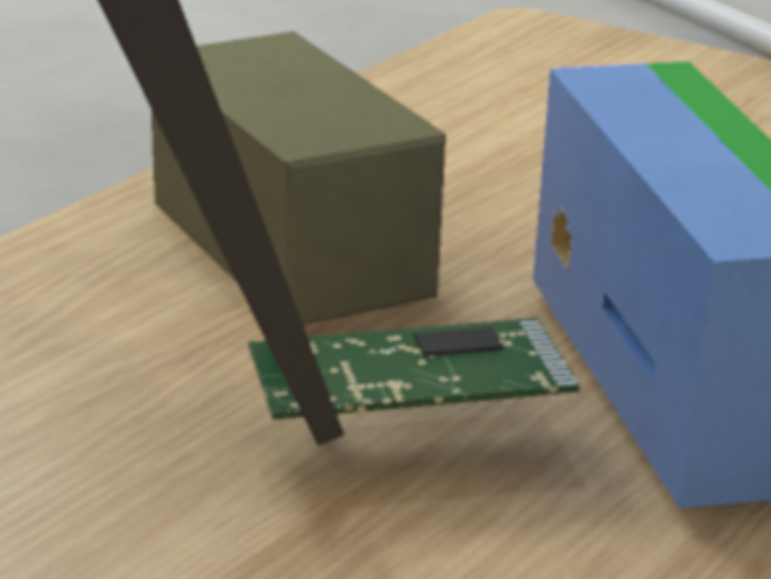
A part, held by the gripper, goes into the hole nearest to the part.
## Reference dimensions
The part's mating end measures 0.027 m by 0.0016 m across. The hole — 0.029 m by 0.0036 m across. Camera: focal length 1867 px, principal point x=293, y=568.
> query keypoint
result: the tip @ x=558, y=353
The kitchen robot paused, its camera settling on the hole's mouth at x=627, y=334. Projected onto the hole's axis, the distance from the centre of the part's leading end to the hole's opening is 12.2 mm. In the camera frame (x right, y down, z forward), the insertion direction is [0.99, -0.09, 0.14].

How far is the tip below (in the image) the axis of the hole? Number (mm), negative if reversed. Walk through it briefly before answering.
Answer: Tip at x=558, y=353, hole at x=627, y=334
Gap along the axis ≈ 12.2 mm
Pushed straight in, it lands at x=622, y=348
Its miss has a component of 14.0 px toward the bottom of the picture
Scale that way ≈ 5.52 px/mm
Offset = 14.0 / 5.52 = 2.5 mm
So: 2.5
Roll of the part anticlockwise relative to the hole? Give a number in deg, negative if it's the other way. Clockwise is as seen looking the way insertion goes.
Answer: 0
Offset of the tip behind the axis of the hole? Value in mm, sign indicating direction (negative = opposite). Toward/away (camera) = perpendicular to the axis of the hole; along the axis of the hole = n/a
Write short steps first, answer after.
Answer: Tip at x=558, y=353, hole at x=627, y=334
Gap along the axis ≈ 12.2 mm
Pushed straight in, it lands at x=622, y=348
Its miss has a component of 6.0 px away from the viewer
Scale that way ≈ 1.79 px/mm
Offset = 6.0 / 1.79 = 3.4 mm
So: 3.4
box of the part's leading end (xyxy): [537, 317, 580, 392]
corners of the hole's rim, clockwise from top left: x=604, y=291, x=654, y=362, x=652, y=380, x=602, y=308
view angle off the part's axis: 73°
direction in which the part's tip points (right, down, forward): [0.99, -0.10, 0.14]
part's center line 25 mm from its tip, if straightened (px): x=424, y=363
